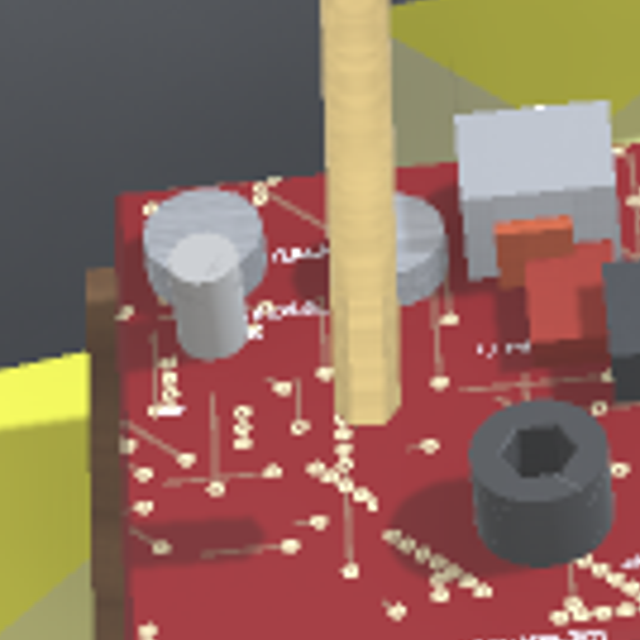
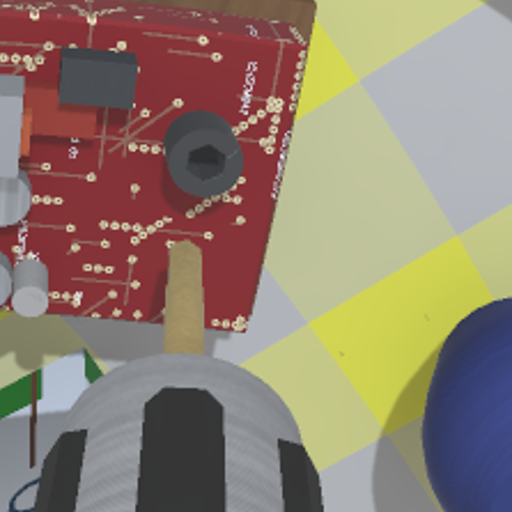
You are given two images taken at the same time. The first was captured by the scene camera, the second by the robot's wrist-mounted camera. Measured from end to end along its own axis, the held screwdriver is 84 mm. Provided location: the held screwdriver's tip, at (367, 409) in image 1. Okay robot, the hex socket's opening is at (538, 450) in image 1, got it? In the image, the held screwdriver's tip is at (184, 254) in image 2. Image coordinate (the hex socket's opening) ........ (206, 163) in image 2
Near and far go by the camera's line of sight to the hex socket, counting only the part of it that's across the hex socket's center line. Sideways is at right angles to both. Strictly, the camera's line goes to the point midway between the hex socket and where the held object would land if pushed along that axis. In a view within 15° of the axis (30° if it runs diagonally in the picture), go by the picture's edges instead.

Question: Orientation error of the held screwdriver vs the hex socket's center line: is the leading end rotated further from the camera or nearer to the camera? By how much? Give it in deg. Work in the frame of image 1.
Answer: Nearer, 7°
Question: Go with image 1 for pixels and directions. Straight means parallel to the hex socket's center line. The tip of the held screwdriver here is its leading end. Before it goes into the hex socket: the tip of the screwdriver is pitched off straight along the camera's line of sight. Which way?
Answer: Toward the lens
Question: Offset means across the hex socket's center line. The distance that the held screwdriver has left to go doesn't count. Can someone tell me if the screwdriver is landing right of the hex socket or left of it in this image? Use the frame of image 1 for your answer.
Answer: It's landing left of it.
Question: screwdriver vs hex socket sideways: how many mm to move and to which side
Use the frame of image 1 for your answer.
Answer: 10.0 mm, right
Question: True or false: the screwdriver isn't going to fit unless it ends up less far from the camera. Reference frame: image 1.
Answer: True
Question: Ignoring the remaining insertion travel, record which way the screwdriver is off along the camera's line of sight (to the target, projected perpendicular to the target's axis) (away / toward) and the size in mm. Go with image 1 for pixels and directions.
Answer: Away, 1.6 mm
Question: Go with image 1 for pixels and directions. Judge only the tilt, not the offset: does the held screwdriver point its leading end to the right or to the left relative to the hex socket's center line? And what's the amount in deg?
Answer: Left, 4°
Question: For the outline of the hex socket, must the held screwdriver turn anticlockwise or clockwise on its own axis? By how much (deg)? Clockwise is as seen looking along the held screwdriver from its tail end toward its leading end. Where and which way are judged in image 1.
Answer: 0°
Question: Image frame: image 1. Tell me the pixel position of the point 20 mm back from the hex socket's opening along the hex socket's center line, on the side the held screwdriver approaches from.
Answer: (514, 217)
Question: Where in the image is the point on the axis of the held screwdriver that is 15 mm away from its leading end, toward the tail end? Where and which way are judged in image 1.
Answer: (361, 213)
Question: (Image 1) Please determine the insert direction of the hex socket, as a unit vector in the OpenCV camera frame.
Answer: [0.05, 0.78, 0.62]
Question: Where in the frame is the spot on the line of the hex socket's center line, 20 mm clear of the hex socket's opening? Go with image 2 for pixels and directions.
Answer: (232, 246)
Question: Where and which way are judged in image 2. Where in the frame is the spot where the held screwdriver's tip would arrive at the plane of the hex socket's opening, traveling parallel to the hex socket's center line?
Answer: (181, 239)
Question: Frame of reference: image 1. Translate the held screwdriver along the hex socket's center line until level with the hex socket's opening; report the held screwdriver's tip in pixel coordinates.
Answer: (372, 451)
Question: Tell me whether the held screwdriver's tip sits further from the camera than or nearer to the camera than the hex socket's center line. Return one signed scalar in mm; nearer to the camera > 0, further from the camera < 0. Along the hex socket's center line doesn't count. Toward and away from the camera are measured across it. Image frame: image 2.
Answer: -8.8
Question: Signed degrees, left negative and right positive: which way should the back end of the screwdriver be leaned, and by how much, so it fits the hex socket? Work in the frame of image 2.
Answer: +5°
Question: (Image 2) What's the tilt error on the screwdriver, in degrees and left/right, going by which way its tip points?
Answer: 5° right
